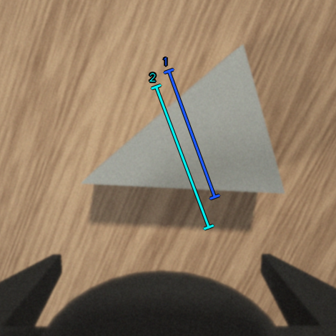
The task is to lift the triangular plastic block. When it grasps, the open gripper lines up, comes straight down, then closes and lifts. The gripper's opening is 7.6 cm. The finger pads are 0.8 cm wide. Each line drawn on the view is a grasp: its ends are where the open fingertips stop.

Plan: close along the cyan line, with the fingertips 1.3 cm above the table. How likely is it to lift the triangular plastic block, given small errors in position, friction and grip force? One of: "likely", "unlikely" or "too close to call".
likely
